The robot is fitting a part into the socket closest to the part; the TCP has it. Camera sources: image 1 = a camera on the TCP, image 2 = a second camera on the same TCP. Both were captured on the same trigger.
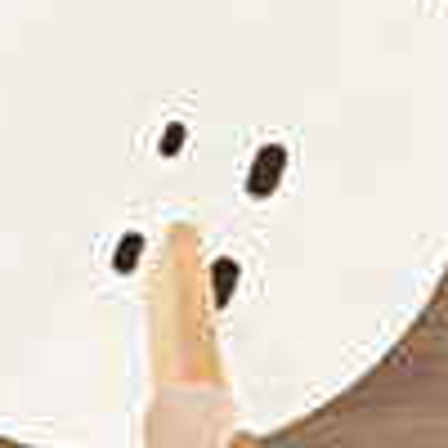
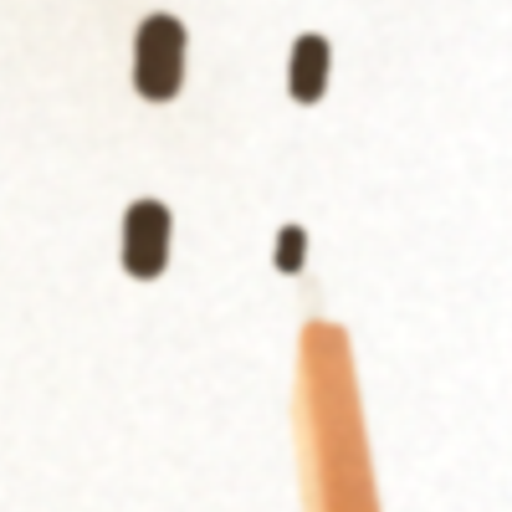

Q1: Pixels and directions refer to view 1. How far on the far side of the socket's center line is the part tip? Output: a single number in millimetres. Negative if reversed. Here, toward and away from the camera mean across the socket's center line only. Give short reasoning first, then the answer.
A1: View 1: tip at (168, 211), socket at (172, 139)
View 2: tip at (307, 294), socket at (290, 249)
Let g be the gap along the axis, d the offset away from view 1's camera, and s the offset to the right in view 1
s ≈ -1.4 mm
In view 1 it looks 7.3 mm out along the axis: 0.3 g + 0.95 d + 0.01 s = 7.3
In view 2 it looks 3.4 mm out along the axis: 0.38 g - 0.9 d + 0.22 s = 3.4
Solving: g = 16.0 mm, d = 2.6 mm
So: 2.6

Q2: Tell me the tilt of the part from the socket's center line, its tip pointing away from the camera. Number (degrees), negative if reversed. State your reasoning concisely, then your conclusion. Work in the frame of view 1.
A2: If it were straight, the part would be seen about 20° from end-on
It's seen about 20° from end-on
Its back end leans 20 - 20 = 0°
So: 0

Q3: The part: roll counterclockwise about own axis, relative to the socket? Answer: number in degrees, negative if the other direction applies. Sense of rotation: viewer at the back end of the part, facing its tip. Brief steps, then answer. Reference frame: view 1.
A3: Across its tip, its midline runs from (158, 208) to (177, 214)
Matched to the socket, that would run from (158, 208) to (177, 214)
So it's rolled about 0°
So: 0

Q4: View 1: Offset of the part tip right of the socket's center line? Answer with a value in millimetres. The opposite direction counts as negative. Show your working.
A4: Tip at (168, 211), socket at (172, 139)
Gap along the axis ≈ 15.9 mm
Pushed straight in, it lands at (162, 163)
Its miss has a component of 12.5 px left
Scale that way ≈ 9.03 px/mm
Offset = 12.5 / 9.03 = 1.4 mm
So: -1.4

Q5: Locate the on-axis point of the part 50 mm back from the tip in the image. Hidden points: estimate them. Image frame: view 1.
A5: (191, 421)

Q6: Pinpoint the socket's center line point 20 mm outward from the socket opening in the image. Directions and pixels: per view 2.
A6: (306, 355)

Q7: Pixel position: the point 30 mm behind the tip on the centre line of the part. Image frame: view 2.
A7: (335, 480)

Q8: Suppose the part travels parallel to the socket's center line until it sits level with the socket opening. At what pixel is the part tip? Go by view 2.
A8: (295, 213)

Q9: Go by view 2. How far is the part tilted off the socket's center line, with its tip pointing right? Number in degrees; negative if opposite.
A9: 0
